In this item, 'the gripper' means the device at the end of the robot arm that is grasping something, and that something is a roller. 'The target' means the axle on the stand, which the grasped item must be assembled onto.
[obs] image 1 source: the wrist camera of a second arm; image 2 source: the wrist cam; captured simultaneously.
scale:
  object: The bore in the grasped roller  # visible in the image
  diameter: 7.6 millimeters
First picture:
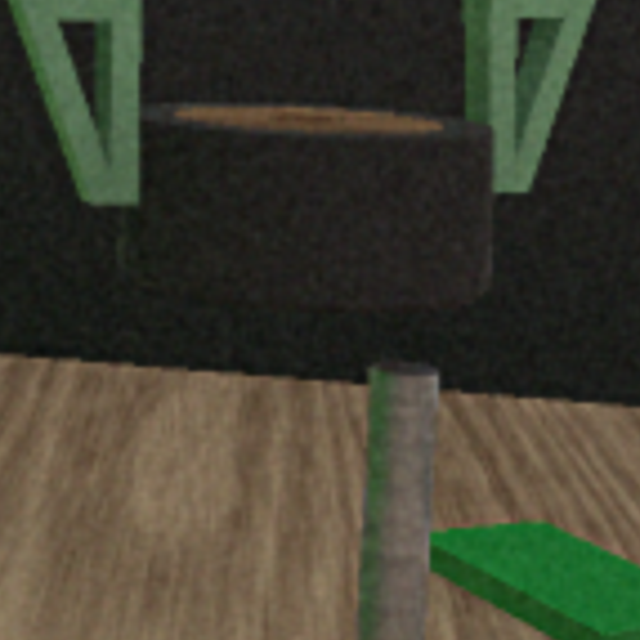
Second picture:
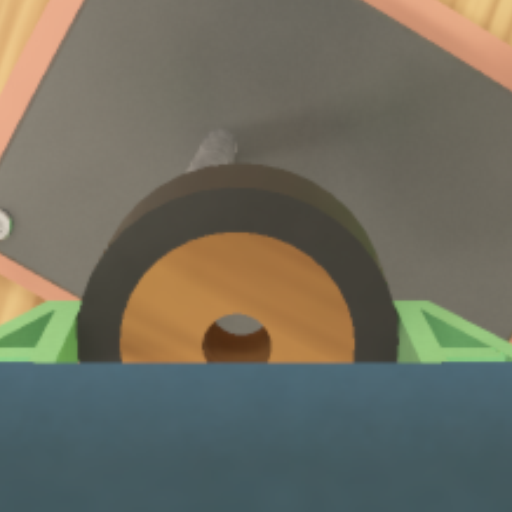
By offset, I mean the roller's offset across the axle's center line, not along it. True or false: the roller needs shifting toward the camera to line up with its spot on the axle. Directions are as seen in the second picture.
True
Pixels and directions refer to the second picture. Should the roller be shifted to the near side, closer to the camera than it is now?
Yes
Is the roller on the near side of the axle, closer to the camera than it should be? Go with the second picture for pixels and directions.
No
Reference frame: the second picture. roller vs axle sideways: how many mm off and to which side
9.4 mm, right
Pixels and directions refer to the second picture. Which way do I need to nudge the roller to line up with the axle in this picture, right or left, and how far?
Left, 9.4 mm
